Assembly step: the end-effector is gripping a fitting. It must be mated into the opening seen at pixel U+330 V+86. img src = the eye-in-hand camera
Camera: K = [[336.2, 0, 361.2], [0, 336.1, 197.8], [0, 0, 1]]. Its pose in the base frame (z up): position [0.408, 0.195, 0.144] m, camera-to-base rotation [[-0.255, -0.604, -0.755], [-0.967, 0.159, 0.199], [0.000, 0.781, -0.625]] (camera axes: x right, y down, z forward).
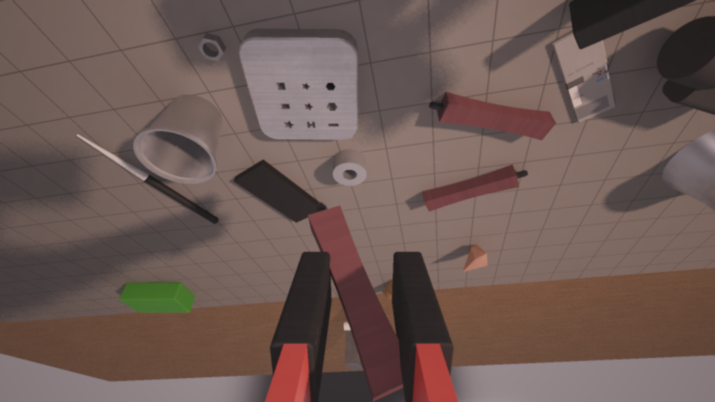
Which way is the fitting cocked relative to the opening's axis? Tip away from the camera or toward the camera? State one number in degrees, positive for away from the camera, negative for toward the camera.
4
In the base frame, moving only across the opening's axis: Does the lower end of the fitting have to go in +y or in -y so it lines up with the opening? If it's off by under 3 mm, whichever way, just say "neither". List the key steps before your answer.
Move right ≈ -0.4 mm, along [-0.40, -0.91, 0.00]
Move away from the camera ≈ -10.1 mm, along [-0.91, 0.40, 0.00]
y: -0.4 × -0.91 + -10.1 × 0.4 = -3.7 mm
=> -y
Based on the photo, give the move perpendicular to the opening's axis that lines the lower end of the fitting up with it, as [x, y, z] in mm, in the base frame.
[9.4, -3.7, 0.0]
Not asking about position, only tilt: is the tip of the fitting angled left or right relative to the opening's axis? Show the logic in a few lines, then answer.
Tip at [319, 204]
50 mm back along its center line: [369, 327]
If it were straight, that would be at [306, 340]
The difference has a component of 61.5 px right
At about 3.38 px/mm, that's 61.5 / 3.38 = 18.2 mm
Its back end leans asin(18.2 / 50) = 21° that way, so its tip points left
=> Left
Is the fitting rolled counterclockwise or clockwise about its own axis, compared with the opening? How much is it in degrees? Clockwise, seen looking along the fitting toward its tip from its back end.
Unclear from this view: somewhere between 23° clockwise and 8° counterclockwise. A closer look or another angle would help.
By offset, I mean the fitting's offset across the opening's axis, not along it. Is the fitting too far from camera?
Yes
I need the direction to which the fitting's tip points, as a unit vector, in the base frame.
[0.09, 0.36, -0.93]
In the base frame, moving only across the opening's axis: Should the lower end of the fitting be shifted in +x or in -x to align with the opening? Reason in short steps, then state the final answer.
Move right ≈ -0.4 mm, along [-0.40, -0.91, 0.00]
Move away from the camera ≈ -10.1 mm, along [-0.91, 0.40, 0.00]
x: -0.4 × -0.4 + -10.1 × -0.91 = 9.4 mm
=> +x
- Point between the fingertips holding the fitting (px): [361, 278]
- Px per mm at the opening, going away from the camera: 1.8
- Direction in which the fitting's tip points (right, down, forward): [-0.37, -0.72, 0.58]
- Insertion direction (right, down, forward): [0.00, -0.78, 0.63]
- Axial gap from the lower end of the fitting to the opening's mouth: 63.7 mm
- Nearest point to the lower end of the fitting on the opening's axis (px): [320, 187]
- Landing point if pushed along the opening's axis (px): [329, 104]
